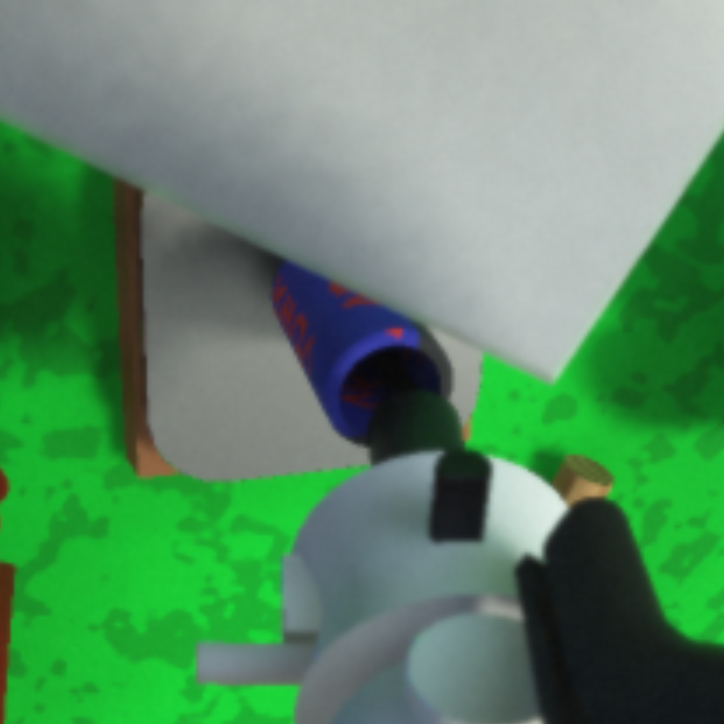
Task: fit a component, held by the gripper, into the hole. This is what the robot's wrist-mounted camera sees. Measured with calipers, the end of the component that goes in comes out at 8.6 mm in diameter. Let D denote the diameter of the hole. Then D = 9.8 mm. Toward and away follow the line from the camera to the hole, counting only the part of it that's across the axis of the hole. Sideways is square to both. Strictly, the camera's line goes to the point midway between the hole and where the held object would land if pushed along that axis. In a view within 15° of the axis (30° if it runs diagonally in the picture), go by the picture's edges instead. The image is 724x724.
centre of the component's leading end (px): (413, 426)
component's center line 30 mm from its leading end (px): (450, 664)
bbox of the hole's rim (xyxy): [339, 344, 440, 438]
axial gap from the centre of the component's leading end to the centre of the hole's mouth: 2.7 mm
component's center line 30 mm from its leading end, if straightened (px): (536, 625)
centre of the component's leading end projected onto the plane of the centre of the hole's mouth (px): (404, 412)
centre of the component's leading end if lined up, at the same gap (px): (399, 406)
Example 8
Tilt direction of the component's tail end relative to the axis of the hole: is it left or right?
left
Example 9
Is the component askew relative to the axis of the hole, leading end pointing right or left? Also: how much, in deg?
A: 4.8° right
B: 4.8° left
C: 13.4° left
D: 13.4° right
D
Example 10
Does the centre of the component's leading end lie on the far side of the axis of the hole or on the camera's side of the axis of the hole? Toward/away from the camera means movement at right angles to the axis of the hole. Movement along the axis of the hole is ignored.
far side
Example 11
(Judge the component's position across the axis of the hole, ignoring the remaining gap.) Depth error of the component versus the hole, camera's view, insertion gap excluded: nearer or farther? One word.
farther
